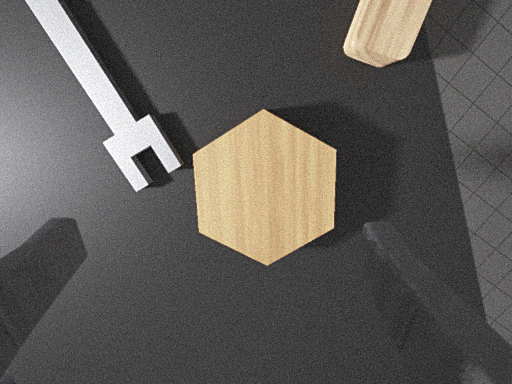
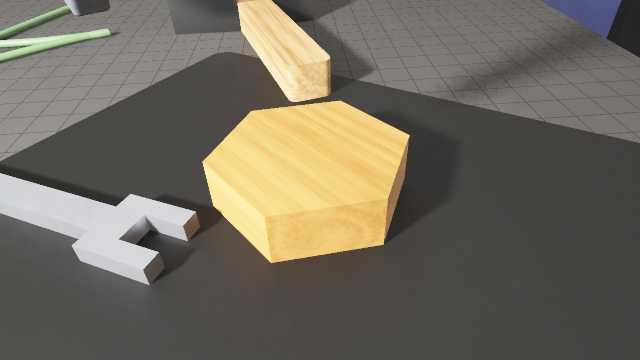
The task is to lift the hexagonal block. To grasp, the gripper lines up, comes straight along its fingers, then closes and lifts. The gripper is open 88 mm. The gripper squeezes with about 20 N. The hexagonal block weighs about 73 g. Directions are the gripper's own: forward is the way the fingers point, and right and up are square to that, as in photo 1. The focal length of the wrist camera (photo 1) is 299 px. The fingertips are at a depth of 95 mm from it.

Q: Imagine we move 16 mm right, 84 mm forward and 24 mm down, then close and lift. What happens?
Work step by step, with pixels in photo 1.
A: Open fingertips: (190, 183) and (336, 185)
Their height above the table: 8 mm
Way in: clear.
The fingers overlap it by 18 mm from their tips.
Width at the pads: 76 mm
Once gripped, the pads press on it head-on.
Weight: about 73 g
Center of mass: (264, 187)
The pads can hold that.
Answer: It's held firmly, and lifts cleanly.

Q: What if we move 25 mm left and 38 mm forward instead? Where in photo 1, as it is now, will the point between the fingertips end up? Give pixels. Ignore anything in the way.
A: (171, 183)

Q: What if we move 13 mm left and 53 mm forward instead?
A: (204, 170)

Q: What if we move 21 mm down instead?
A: (224, 287)

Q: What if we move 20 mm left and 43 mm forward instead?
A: (186, 178)

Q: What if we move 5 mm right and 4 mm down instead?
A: (237, 249)

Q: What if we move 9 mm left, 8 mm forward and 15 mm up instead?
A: (194, 185)

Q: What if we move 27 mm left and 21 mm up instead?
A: (121, 177)

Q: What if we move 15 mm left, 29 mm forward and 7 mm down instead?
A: (191, 208)
